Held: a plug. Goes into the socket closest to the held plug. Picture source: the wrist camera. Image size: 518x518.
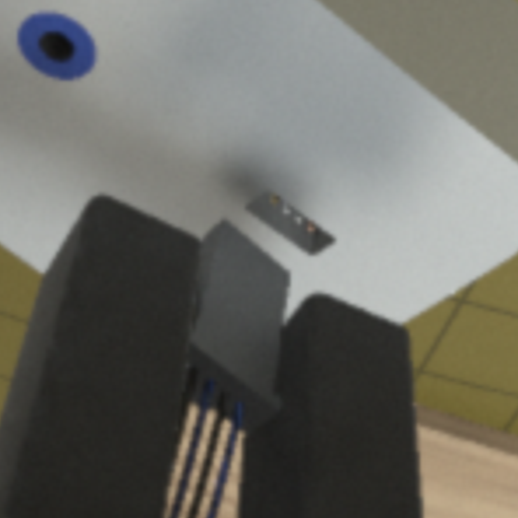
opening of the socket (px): (290, 224)

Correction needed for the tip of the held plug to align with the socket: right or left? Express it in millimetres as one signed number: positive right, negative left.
4.3

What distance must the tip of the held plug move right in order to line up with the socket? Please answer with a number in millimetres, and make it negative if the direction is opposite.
4.3
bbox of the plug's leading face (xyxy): [199, 216, 293, 294]
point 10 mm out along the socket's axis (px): (277, 283)
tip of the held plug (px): (246, 256)
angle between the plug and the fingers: 9°
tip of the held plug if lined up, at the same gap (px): (284, 253)

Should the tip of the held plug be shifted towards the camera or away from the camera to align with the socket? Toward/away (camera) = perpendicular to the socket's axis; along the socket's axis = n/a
towards

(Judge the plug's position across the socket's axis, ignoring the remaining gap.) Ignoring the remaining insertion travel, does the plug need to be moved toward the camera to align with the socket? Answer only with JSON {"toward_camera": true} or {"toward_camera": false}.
{"toward_camera": true}

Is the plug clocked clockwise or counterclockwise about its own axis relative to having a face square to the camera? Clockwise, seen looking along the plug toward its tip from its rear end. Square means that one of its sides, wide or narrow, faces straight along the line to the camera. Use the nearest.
clockwise
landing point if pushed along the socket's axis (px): (253, 227)

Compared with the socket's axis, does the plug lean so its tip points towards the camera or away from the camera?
away

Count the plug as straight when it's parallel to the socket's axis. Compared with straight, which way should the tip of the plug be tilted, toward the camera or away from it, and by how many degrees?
Toward the camera, 16°

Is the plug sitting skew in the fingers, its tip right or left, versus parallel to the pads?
right

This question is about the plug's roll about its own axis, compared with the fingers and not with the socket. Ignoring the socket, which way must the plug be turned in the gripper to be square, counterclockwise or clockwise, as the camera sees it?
It must be turned counterclockwise in the gripper.

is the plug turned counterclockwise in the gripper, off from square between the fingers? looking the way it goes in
no

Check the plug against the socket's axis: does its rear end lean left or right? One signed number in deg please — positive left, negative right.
-1
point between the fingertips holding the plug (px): (226, 309)
